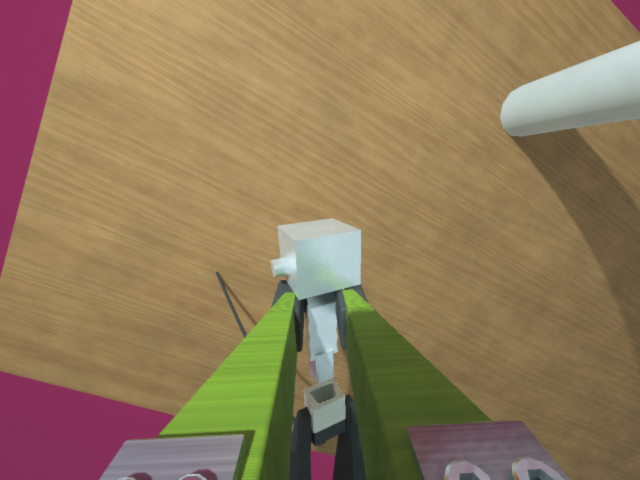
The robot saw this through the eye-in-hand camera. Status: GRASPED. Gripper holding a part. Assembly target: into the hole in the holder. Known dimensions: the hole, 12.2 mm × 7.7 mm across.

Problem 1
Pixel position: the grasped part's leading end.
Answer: [323, 375]
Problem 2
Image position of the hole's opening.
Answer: [324, 392]
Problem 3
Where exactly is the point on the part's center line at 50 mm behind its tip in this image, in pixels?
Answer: [319, 283]
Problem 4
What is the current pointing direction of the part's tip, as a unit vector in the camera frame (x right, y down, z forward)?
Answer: [0.04, 0.95, 0.31]
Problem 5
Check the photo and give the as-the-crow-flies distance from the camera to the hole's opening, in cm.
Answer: 13.9 cm
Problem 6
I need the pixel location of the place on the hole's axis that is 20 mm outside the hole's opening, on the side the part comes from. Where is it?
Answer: [322, 360]
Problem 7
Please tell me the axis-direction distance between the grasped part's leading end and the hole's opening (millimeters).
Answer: 9 mm
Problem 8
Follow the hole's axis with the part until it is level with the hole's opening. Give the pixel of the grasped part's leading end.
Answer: [323, 389]
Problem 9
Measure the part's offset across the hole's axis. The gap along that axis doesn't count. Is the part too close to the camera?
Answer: No.
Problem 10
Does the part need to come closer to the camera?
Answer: Yes.
